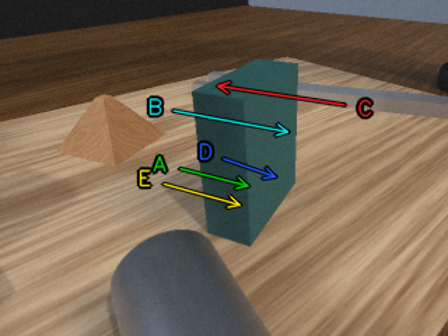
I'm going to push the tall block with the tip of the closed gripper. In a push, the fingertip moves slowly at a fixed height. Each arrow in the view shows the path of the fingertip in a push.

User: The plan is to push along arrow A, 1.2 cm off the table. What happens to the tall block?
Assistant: It slides along with almost no turn.
